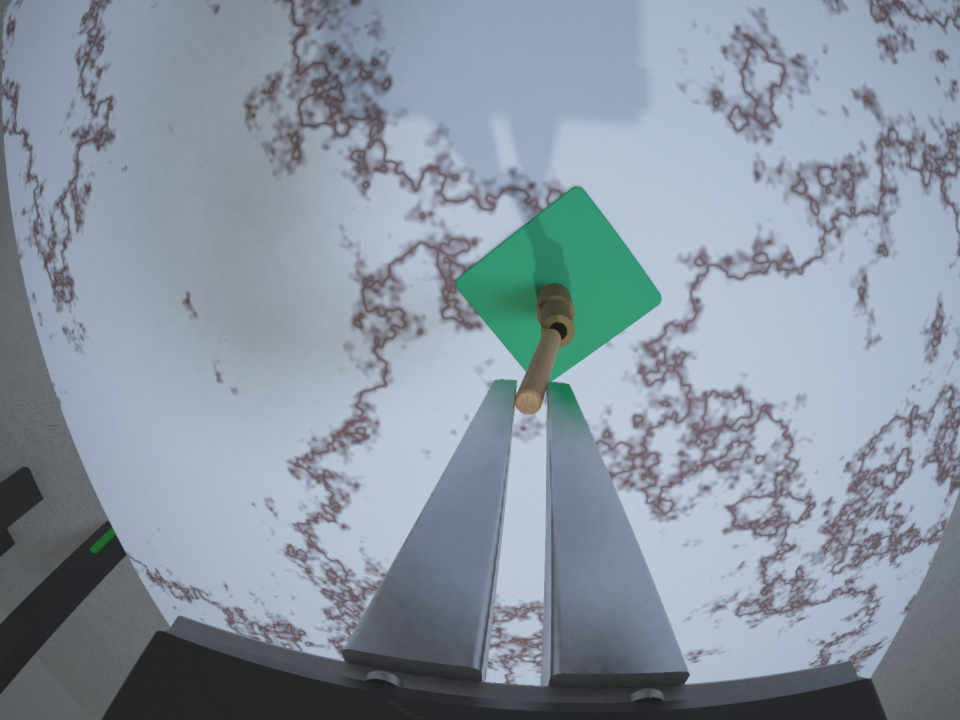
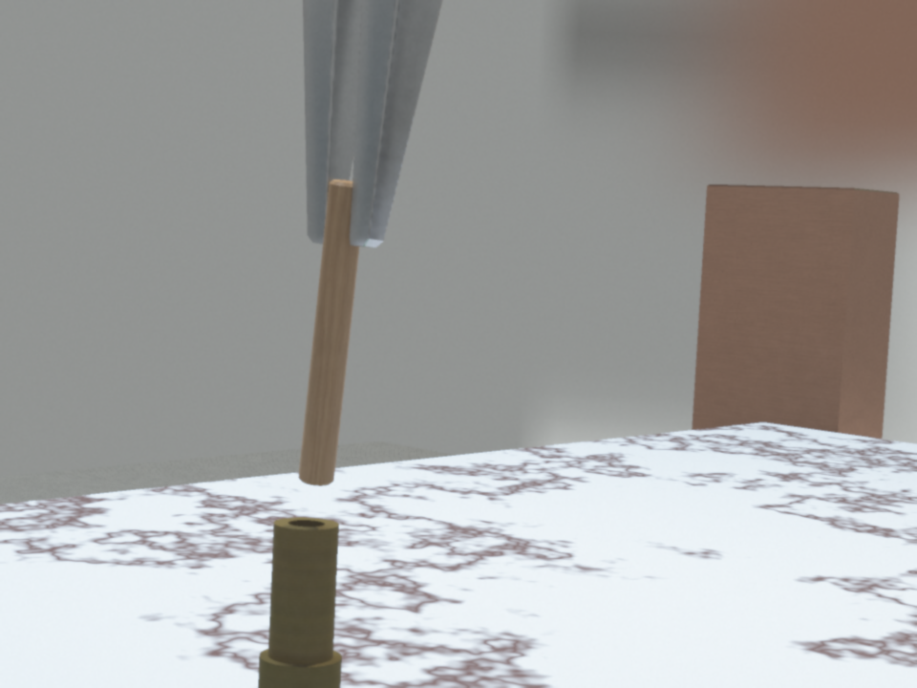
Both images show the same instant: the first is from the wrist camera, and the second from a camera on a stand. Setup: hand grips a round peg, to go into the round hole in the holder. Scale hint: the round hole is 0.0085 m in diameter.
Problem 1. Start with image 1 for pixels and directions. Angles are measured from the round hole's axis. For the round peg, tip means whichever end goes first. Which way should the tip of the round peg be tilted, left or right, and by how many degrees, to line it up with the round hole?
Left, 7 degrees

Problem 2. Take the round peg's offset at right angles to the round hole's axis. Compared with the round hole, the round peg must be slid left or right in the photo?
Right

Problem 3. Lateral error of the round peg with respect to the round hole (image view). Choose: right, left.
Left
